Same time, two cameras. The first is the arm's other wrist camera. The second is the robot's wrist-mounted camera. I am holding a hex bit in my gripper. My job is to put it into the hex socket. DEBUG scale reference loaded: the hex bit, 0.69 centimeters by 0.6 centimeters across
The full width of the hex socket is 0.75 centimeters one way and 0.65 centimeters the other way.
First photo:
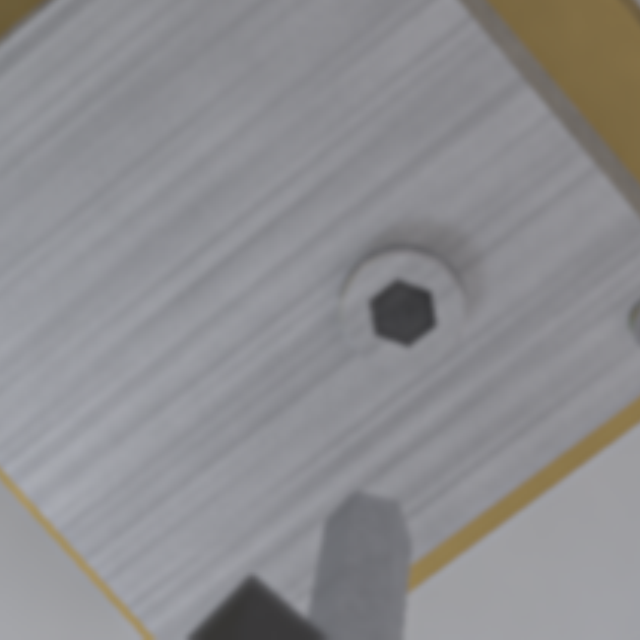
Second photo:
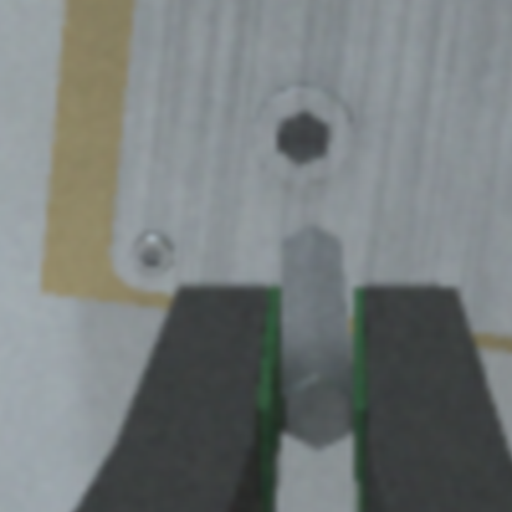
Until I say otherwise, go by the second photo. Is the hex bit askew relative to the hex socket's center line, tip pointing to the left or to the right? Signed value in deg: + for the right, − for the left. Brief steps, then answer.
Tip at (311, 254)
30 mm back along its center line: (316, 379)
If it were straight, that would be at (308, 393)
The difference has a component of 7.6 px to the right
At about 11.86 px/mm, that's 7.6 / 11.86 = 0.6 mm
Its back end leans asin(0.6 / 30) = 1° that way, so its tip points to the left
=> -1
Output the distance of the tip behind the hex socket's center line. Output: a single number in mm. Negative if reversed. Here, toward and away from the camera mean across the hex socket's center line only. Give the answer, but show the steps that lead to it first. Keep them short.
The second photo: tip at (311, 254), hex socket at (303, 138)
The first photo: tip at (369, 527), hex socket at (402, 313)
Let g be the gap along the axis, d the offset away from the second photo's camera, and s the offset to the right in the second photo
s ≈ 1.4 mm
In the second photo it looks 11.7 mm out along the axis: 0.33 g + 0.95 d - 0.01 s = 11.7
In the first photo it looks 16.2 mm out along the axis: 0.39 g - 0.66 d - 0.65 s = 16.2
Solving: g = 40.8 mm, d = -1.8 mm
=> -1.8
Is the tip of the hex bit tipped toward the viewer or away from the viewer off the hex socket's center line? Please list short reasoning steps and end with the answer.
If it were straight, the hex bit would be seen about 23° from end-on
It's seen about 20° from end-on
Its back end leans 23 - 20 = 3° toward the viewer, so its tip points away from the viewer
=> Away
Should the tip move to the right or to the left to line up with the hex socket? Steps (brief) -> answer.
Tip at (311, 254), hex socket at (303, 138)
Gap along the axis ≈ 41.1 mm
Pushed straight in, it lands at (314, 125)
Its miss has a component of 11.4 px to the right
Scale that way ≈ 8.02 px/mm
Offset = 11.4 / 8.02 = 1.4 mm
=> Left
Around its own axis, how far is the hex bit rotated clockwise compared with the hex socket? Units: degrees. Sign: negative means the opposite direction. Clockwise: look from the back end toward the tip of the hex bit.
-8
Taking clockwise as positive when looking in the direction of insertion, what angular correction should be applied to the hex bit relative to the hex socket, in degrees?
8°
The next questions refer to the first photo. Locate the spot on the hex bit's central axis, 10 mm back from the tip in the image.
(358, 601)
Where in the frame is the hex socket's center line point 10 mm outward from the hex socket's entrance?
(402, 355)
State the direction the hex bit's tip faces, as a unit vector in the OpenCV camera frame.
[0.09, -0.19, 0.98]
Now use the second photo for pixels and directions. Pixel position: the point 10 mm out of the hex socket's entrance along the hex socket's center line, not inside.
(301, 165)
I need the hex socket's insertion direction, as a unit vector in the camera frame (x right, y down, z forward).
[0.07, -0.24, 0.97]
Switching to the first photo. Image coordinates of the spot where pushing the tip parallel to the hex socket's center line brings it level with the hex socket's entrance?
(380, 315)
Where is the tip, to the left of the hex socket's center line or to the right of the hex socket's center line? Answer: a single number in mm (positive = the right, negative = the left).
-2.3
